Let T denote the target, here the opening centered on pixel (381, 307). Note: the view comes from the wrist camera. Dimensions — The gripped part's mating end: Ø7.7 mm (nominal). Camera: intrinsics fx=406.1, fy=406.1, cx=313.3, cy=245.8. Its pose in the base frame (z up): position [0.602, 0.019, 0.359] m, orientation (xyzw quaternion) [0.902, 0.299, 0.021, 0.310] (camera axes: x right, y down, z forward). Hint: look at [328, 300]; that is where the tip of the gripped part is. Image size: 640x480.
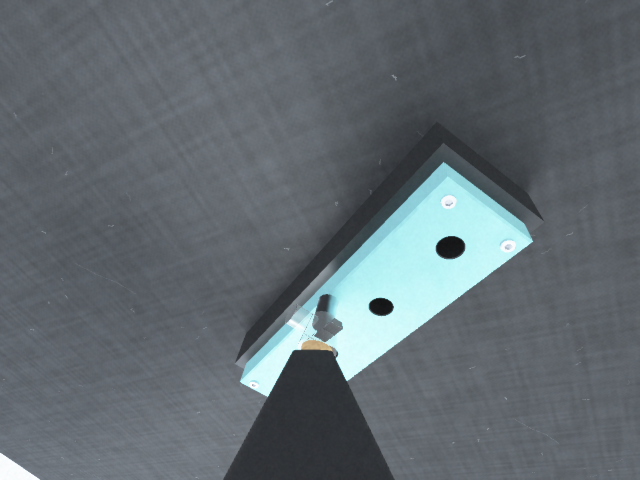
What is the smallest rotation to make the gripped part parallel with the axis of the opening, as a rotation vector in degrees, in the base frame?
[-7, 0, 0]
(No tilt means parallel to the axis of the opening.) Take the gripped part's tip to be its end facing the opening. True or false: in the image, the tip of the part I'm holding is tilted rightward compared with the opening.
True
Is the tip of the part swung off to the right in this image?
Yes.
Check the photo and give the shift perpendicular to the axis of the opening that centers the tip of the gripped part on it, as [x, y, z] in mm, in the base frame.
[17.3, 9.9, 0.0]
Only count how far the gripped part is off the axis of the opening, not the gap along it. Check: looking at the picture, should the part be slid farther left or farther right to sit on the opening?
Farther right
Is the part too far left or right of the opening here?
left
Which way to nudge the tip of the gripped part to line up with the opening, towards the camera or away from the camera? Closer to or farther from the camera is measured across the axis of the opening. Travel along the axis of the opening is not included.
Away
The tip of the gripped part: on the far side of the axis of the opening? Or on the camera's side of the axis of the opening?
Camera's side
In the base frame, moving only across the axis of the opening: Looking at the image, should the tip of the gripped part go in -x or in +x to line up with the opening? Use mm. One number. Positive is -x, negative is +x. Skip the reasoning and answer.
-17.3
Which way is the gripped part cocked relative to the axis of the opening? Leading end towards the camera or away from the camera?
Towards
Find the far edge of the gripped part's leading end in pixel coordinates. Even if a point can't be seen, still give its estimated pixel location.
[328, 307]
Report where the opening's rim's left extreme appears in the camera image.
[369, 305]
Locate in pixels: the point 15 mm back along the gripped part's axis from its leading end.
[321, 332]
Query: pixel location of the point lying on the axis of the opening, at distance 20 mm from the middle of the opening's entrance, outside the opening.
[380, 347]
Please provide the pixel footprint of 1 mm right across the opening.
2.7
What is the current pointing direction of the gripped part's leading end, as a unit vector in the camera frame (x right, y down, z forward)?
[0.21, -0.64, 0.74]
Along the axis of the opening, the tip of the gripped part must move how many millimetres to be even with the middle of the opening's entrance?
1.0 mm
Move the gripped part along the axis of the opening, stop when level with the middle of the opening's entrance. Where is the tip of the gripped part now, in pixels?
[329, 299]
